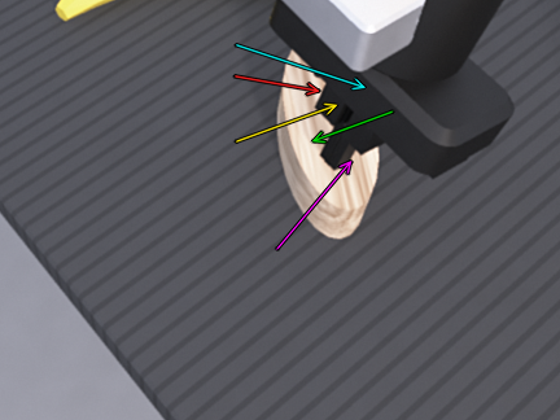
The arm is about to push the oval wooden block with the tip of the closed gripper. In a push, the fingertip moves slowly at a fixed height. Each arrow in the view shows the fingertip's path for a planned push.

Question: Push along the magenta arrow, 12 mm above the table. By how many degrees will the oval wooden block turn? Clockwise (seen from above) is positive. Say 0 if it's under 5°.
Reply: -29
